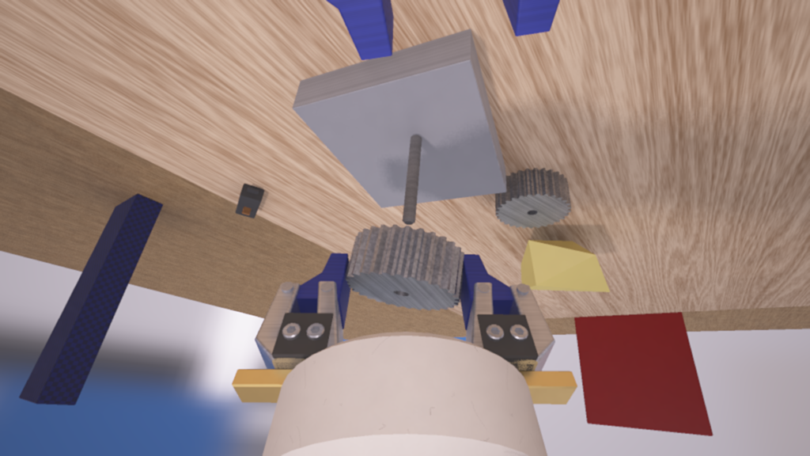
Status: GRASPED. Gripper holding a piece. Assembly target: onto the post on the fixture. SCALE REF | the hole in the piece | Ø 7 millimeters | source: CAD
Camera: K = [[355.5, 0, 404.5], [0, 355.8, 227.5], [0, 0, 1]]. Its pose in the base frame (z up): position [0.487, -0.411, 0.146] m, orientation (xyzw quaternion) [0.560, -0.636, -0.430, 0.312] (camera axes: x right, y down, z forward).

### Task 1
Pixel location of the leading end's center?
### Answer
(409, 250)
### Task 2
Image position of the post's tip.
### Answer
(408, 223)
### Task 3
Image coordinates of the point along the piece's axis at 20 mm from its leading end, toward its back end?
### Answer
(401, 292)
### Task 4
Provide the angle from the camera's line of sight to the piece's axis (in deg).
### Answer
67.8°
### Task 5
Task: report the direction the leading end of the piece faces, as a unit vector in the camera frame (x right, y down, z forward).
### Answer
[0.18, -0.88, 0.43]
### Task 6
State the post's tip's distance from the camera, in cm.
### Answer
16.7 cm
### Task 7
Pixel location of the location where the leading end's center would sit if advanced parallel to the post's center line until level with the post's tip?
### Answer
(411, 224)
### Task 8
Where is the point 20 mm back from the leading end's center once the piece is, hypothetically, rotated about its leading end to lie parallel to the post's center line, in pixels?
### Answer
(405, 293)
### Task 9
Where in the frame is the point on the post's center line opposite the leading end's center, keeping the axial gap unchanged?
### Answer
(406, 249)
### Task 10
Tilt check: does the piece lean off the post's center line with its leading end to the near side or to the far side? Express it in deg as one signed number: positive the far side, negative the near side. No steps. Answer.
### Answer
0.0
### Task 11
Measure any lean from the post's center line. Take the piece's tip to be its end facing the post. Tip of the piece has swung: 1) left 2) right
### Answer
2
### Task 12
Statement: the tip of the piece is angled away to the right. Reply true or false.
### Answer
true
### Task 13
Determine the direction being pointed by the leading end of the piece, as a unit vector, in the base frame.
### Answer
[-0.02, -0.09, -1.00]
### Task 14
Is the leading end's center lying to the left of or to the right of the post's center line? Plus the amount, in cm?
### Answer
Right, 0.2 cm
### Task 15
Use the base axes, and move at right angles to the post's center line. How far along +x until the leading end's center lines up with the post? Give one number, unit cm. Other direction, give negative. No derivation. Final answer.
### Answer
0.1
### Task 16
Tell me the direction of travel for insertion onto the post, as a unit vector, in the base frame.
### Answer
[0.00, 0.00, -1.00]
